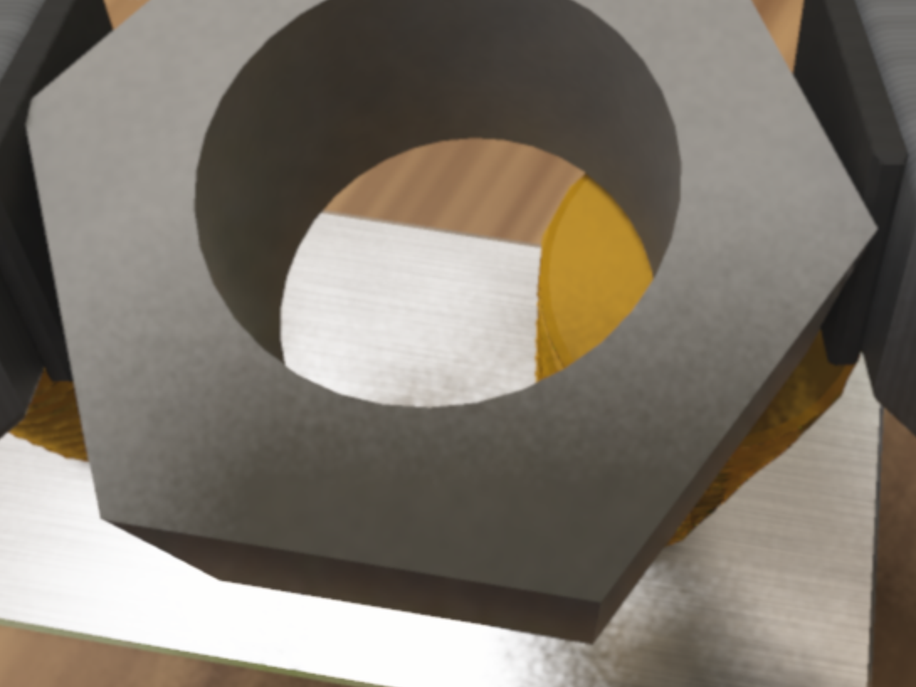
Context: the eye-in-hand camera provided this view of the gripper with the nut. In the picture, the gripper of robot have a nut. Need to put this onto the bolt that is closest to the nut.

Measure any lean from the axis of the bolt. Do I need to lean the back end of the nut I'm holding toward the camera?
Yes.

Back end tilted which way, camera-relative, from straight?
Away from the camera.

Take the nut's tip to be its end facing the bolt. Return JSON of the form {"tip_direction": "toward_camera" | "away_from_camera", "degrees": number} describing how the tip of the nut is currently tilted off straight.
{"tip_direction": "toward_camera", "degrees": 3}

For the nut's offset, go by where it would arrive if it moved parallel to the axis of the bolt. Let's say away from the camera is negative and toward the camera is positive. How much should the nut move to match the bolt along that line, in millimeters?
-4.7 mm

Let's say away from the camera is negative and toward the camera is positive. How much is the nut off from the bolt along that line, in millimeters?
+4.7 mm

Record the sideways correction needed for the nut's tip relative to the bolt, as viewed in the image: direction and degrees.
Left, 2°

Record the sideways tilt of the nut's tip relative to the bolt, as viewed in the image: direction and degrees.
Right, 2°

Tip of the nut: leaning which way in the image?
Right

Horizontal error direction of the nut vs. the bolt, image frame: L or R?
L
